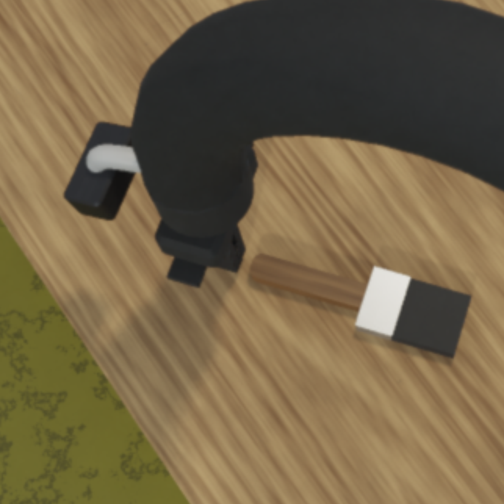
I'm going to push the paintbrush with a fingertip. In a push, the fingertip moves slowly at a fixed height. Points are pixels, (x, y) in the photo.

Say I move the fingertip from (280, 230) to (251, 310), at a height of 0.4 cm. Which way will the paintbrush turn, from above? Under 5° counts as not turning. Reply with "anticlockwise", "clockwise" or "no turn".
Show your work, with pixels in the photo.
In the photo, it goes mostly down.
The center of mass is at (374, 301).
The push's line passes left of the center of mass.
Pushing down, left of the center of mass, turns it counterclockwise.
Answer: anticlockwise
